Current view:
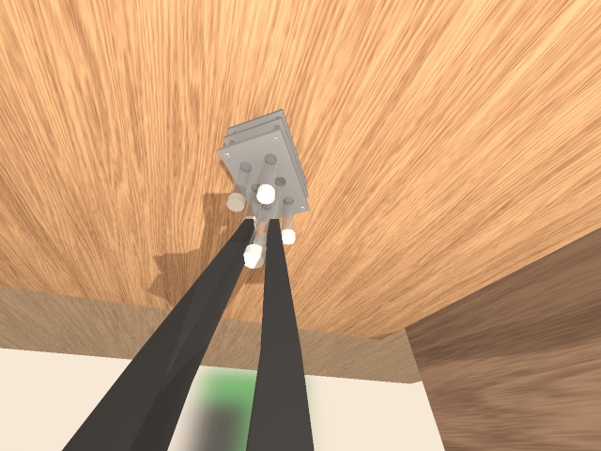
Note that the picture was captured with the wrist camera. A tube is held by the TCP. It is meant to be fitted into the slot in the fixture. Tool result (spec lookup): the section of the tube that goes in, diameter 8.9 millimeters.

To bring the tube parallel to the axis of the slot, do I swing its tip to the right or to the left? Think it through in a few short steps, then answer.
Tip at (275, 190)
50 mm back along its center line: (264, 225)
If it were straight, that would be at (271, 238)
The difference has a component of 8.1 px to the left
At about 1.63 px/mm, that's 8.1 / 1.63 = 5.0 mm
Its tail end leans asin(5.0 / 50) = 6° that way, so its tip points to the right
Answer: Left
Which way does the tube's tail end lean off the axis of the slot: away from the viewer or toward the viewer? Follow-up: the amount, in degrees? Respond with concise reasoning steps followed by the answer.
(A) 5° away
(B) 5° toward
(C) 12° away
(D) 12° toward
Tip at (275, 190)
50 mm back along its center line: (264, 225)
If it were straight, that would be at (271, 238)
The difference has a component of 11.4 px toward the viewer
At about 1.11 px/mm, that's 11.4 / 1.11 = 10.3 mm
Its tail end leans asin(10.3 / 50) = 12° that way, so its tip points away from the viewer
Answer: D
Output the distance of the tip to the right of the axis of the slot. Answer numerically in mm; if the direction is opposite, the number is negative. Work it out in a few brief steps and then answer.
Tip at (275, 190), slot at (280, 181)
Gap along the axis ≈ 11.8 mm
Pushed straight in, it lands at (276, 182)
Its miss has a component of 3.7 px to the left
Scale that way ≈ 1.23 px/mm
Offset = 3.7 / 1.23 = 3.0 mm
Answer: -3.0
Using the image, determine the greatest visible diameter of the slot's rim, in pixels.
12 px
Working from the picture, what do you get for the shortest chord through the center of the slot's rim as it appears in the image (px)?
10 px
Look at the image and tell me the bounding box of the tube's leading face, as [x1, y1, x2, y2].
[270, 186, 280, 195]
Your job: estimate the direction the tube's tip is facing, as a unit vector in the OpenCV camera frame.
[0.07, -0.57, 0.82]
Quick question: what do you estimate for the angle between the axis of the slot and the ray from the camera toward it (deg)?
34°
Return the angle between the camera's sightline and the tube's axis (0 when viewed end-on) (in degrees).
26°
